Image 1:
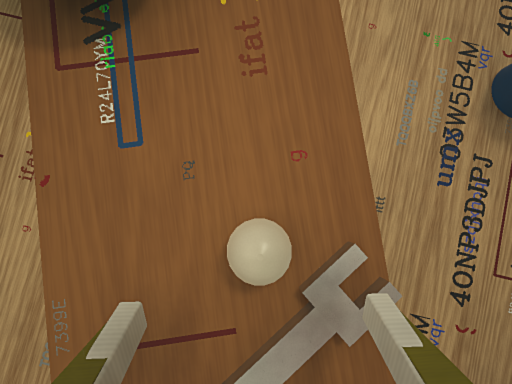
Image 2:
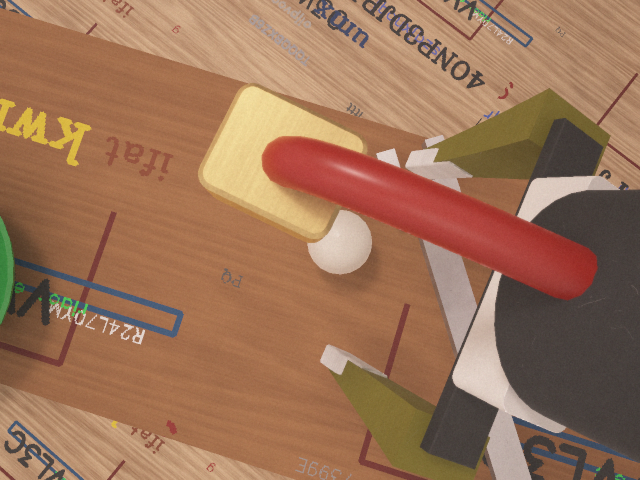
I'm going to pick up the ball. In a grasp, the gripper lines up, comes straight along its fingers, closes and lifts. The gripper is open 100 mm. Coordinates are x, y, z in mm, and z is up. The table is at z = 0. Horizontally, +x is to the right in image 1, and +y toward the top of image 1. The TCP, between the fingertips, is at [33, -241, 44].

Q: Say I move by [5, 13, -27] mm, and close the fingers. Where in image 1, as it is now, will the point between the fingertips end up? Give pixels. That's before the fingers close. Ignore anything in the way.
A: [263, 267]

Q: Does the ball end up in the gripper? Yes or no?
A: Yes

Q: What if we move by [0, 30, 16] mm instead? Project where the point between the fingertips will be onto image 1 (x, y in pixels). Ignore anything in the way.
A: [255, 249]

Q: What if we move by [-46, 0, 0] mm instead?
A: [153, 310]
